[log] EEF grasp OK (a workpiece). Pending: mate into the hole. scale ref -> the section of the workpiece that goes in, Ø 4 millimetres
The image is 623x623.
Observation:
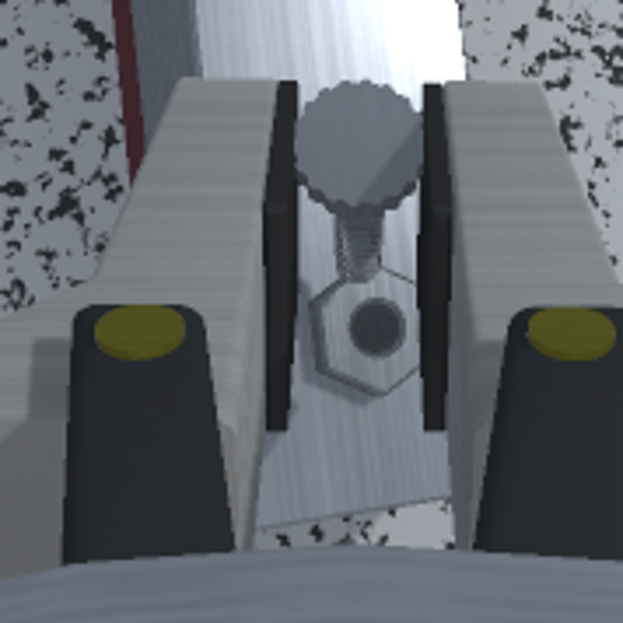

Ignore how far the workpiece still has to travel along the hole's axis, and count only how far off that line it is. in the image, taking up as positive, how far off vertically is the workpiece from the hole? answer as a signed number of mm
+5.8 mm

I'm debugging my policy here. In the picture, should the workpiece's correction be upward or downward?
Downward

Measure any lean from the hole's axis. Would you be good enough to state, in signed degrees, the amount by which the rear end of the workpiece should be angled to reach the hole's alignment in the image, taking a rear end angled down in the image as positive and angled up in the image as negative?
+16°

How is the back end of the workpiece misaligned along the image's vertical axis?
Tilted up

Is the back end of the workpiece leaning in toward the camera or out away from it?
toward

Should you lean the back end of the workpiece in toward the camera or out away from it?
away

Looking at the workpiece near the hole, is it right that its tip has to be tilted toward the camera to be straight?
Yes

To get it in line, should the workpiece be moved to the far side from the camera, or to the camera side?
To the far side from the camera, 1.8 mm.

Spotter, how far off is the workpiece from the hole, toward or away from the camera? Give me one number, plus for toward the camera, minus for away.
+1.8 mm

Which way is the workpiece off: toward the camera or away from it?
Toward the camera, 1.8 mm.
